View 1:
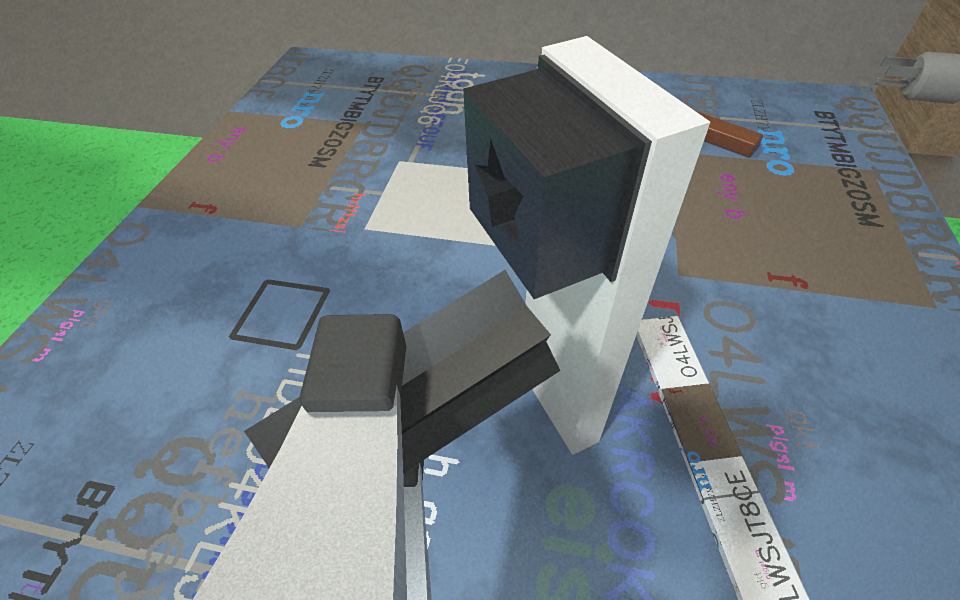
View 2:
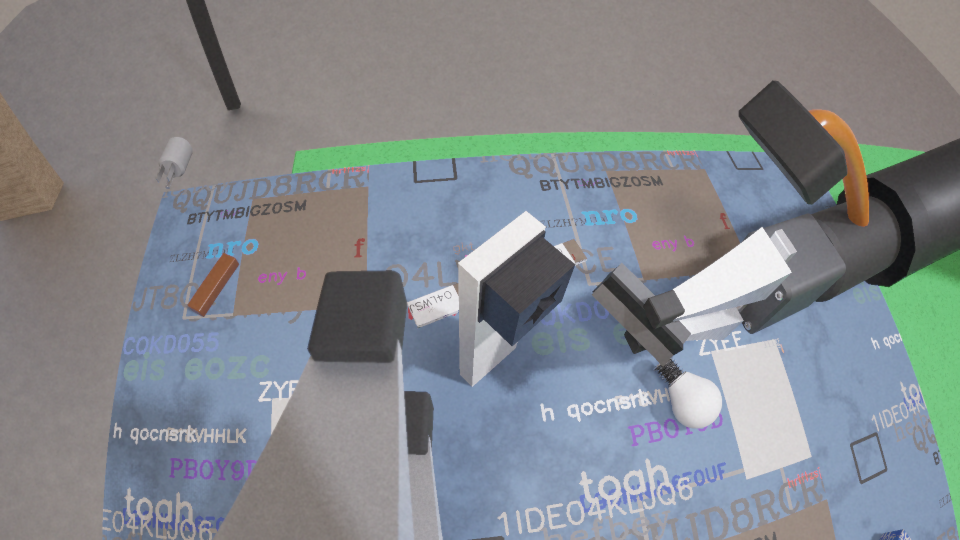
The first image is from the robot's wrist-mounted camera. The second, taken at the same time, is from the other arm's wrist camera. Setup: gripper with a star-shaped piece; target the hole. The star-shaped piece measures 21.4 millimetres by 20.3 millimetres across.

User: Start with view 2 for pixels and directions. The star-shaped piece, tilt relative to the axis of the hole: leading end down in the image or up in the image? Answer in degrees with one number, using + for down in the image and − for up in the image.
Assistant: -4

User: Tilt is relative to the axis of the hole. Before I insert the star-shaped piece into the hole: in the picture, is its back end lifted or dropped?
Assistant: Dropped

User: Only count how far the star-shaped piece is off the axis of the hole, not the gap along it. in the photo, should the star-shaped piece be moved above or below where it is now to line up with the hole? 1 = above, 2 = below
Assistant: 2

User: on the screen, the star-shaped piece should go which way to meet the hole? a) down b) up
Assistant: a

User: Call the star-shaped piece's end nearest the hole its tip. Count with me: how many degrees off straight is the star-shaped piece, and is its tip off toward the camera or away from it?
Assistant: 14 degrees, toward the camera.

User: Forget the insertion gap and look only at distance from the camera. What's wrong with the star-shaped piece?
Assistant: Too far from the camera.

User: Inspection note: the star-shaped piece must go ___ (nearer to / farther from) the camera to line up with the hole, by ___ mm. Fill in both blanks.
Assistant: Nearer to, 16.0 mm
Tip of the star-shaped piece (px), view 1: (527, 316)
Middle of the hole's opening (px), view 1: (499, 196)
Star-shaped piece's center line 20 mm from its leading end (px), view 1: (430, 377)
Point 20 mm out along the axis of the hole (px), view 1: (414, 223)
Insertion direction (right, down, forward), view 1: [0.90, -0.34, 0.26]
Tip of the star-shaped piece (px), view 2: (605, 279)
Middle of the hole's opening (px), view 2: (543, 307)
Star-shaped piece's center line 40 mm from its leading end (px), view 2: (663, 338)
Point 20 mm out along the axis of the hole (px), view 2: (576, 336)
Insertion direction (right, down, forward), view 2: [-0.69, -0.63, 0.36]
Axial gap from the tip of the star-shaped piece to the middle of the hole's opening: 10.7 mm
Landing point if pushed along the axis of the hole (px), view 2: (588, 265)
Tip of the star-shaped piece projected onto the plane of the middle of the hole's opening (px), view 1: (578, 296)
